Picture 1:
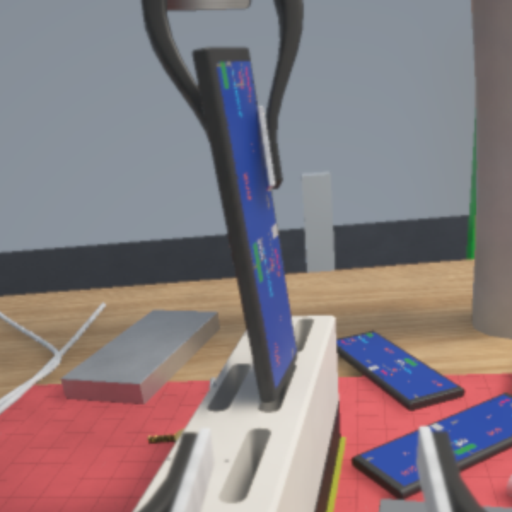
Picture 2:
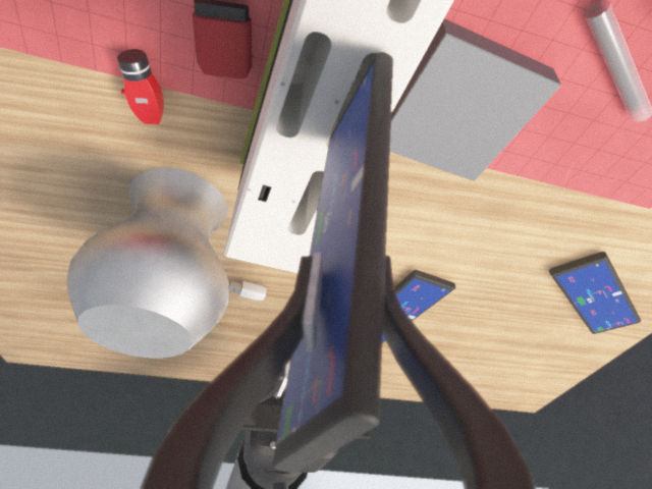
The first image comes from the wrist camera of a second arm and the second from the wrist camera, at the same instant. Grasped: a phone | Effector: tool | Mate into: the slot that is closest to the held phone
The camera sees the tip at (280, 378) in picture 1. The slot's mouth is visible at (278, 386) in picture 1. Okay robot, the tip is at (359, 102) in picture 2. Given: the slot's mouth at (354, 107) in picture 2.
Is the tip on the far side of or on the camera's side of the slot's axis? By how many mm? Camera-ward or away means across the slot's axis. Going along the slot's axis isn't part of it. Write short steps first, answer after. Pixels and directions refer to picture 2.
Picture 2: tip at (359, 102), slot at (354, 107)
Picture 1: tip at (280, 378), slot at (278, 386)
Let g be the gap along the axis, d the offset away from picture 2's camera, and s the offset to the right in picture 2
s ≈ 1.8 mm
In picture 2 it looks -1.9 mm out along the axis: 0.57 g + 0.82 d - 0.01 s = -1.9
In picture 1 it looks 3.6 mm out along the axis: 0.9 g - 0.43 d + 0.07 s = 3.6
Solving: g = 2.1 mm, d = -3.7 mm
Answer: 3.7 mm to the camera's side
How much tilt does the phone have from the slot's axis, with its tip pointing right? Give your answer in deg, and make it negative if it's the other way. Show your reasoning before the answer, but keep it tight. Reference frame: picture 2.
Tip at (359, 102)
50 mm back along its center line: (349, 184)
If it were straight, that would be at (359, 186)
The difference has a component of 10.5 px left
At about 2.86 px/mm, that's 10.5 / 2.86 = 3.7 mm
Its tail end leans asin(3.7 / 50) = 4° that way, so its tip points right
Answer: 4
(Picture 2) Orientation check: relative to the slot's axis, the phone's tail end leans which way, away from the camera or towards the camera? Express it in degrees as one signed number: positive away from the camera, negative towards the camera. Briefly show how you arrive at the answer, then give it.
If it were straight, the phone would be seen about 34° from end-on
It's seen about 33° from end-on
Its tail end leans 34 - 33 = 1° towards the camera, so its tip points away from the camera
Answer: -1
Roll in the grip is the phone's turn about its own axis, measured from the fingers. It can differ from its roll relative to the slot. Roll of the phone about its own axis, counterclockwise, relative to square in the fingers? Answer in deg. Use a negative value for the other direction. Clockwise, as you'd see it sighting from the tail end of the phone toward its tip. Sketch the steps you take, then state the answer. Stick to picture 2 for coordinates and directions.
Across its tip, its midline runs from (352, 99) to (366, 106)
Square in the fingers, that would run from (351, 102) to (366, 102)
So it's rolled about 27° clockwise
Answer: -27
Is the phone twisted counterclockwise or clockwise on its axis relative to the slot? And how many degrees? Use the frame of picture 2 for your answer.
4 degrees clockwise
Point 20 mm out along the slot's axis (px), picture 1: (275, 347)
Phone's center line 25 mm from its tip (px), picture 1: (271, 330)
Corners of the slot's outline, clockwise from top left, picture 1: (278, 363), (298, 363), (279, 412), (256, 412)
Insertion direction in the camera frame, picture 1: [0.07, 0.88, 0.47]
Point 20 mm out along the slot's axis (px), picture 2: (354, 137)
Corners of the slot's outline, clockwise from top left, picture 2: (367, 49), (392, 58), (344, 154), (323, 148)
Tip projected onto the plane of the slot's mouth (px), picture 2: (359, 100)
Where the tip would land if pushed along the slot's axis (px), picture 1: (280, 382)
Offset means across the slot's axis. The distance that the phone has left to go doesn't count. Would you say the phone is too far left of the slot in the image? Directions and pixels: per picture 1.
No
